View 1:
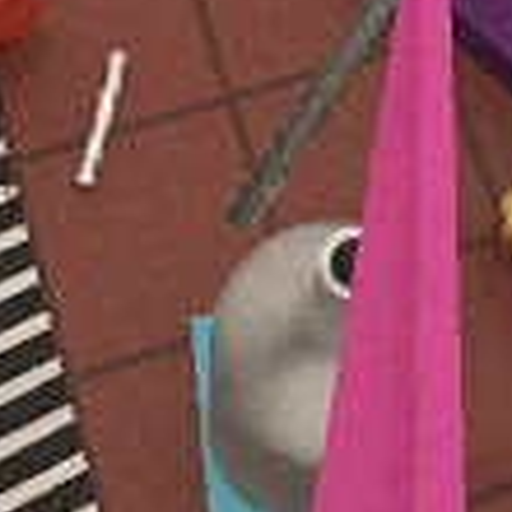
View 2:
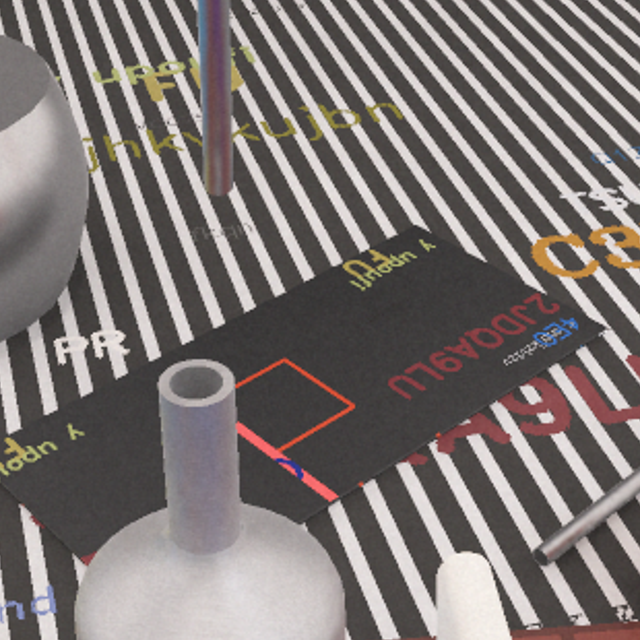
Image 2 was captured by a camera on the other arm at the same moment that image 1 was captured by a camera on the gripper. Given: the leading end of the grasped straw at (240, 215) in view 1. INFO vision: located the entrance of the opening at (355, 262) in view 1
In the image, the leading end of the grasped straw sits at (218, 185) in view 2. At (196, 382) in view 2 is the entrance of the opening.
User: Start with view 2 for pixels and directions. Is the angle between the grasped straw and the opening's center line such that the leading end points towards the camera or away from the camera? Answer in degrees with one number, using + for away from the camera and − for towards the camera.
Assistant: 15
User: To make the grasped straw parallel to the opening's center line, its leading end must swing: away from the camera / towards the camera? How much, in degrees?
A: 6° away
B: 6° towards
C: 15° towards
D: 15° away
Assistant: C
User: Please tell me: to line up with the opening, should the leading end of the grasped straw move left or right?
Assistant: left
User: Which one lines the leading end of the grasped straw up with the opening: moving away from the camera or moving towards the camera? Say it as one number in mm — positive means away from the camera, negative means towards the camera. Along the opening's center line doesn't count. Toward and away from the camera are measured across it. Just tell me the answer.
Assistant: -19.1
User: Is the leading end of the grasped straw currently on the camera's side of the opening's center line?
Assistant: no
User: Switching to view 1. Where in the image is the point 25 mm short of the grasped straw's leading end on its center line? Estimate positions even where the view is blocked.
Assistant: (288, 144)
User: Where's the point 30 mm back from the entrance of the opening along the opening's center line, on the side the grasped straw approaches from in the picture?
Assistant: (371, 202)
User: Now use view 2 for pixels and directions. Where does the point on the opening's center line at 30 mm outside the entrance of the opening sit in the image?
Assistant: (186, 223)
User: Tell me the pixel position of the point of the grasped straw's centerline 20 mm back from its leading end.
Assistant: (216, 94)
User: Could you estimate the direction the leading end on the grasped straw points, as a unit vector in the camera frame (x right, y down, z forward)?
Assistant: [0.02, 0.73, 0.68]
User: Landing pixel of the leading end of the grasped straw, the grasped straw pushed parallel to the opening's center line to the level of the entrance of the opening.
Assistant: (224, 311)
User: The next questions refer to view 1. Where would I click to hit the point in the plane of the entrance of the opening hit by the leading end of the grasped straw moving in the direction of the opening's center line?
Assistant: (236, 265)
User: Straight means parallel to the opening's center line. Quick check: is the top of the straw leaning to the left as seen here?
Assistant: No.
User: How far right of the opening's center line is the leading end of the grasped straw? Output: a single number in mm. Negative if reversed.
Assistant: -19.5
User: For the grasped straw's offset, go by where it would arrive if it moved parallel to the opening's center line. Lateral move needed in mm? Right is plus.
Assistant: 19.5 mm
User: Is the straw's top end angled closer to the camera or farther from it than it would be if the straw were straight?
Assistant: It's angled farther from the camera.
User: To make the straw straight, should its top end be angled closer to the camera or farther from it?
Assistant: It should be angled closer to the camera.
